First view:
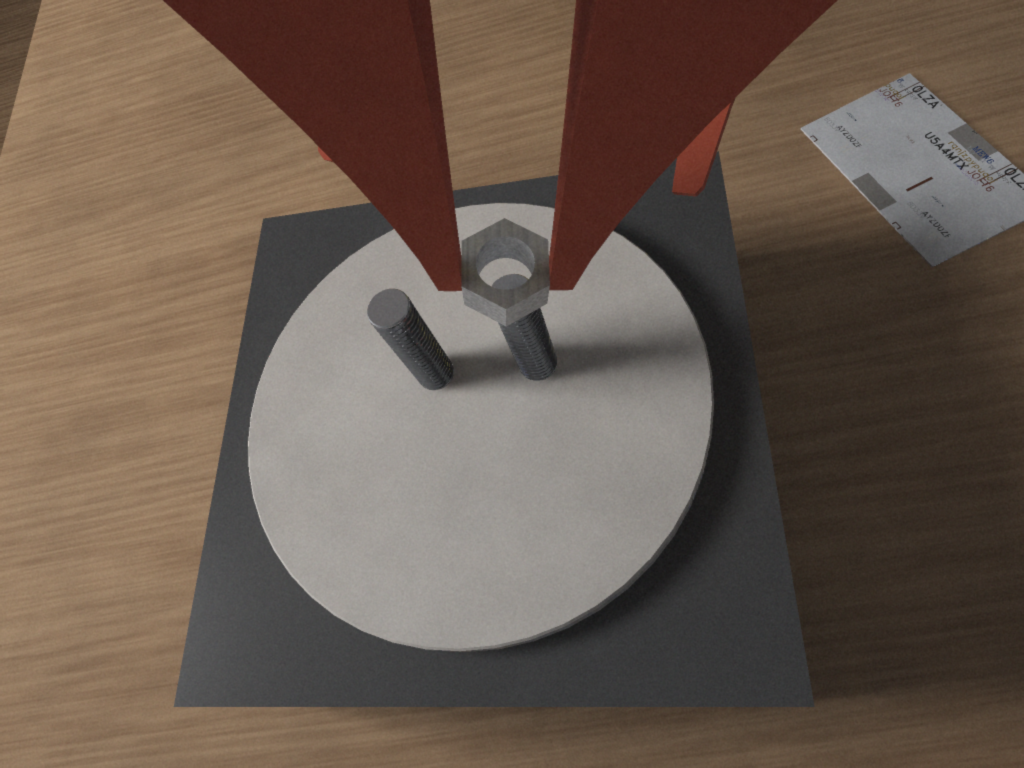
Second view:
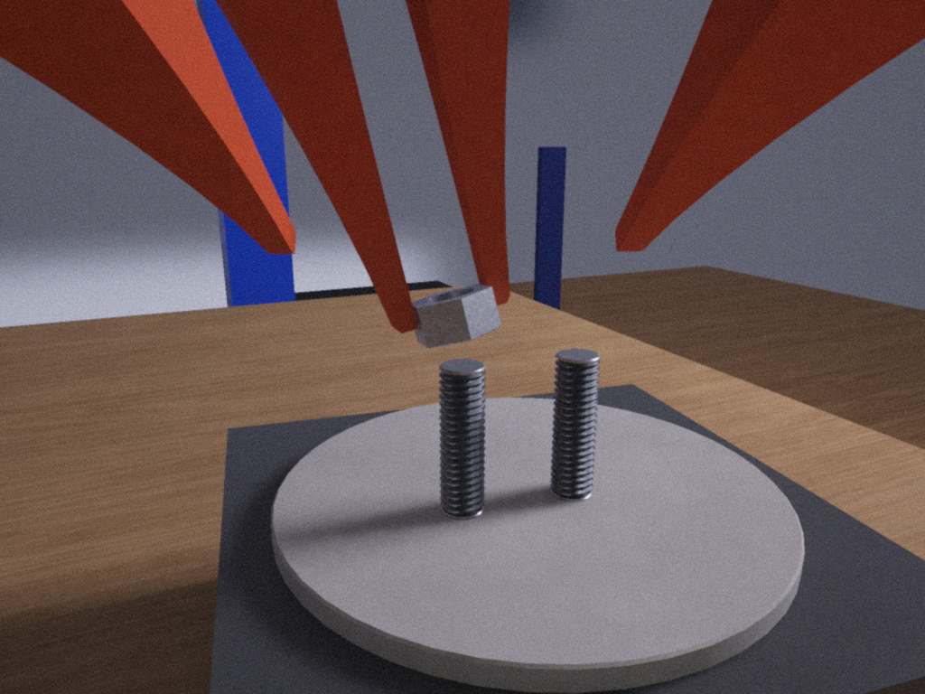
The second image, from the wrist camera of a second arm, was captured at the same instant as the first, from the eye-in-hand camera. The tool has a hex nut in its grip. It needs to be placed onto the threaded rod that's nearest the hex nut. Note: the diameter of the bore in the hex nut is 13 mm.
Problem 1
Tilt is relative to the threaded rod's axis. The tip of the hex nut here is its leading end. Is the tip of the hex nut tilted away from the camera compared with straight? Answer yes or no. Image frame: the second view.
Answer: no
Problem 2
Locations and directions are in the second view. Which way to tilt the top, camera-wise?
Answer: Toward the camera.
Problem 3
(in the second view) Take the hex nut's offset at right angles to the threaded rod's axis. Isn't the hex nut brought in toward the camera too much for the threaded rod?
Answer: No
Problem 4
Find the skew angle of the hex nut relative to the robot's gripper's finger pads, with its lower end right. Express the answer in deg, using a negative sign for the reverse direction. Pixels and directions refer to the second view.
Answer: 0.0
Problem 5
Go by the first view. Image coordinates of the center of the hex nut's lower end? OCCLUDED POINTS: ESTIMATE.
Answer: (505, 282)
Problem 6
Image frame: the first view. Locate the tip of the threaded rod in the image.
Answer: (510, 292)
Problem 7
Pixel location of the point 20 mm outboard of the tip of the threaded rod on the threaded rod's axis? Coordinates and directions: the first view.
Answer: (491, 245)
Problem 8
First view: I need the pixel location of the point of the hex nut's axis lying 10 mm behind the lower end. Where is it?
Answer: (505, 263)
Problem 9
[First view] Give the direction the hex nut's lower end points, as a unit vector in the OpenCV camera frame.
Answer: [-0.01, 0.29, 0.96]
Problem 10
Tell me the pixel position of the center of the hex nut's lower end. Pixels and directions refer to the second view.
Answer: (458, 334)
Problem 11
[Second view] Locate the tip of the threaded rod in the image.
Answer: (462, 365)
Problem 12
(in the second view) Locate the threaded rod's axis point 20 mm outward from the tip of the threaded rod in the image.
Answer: (462, 286)
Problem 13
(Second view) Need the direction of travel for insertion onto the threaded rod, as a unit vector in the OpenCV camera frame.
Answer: [0.00, 0.96, 0.28]
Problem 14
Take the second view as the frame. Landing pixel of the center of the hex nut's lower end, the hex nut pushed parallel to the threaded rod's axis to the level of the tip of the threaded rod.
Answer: (458, 363)
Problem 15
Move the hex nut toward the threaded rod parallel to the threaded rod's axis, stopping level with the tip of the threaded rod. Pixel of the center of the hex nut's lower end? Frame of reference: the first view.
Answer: (512, 299)
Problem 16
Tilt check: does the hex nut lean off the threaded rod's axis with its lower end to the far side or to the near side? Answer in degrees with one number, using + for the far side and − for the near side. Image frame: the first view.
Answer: 10.9
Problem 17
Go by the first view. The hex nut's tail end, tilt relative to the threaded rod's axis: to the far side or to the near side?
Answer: Near side
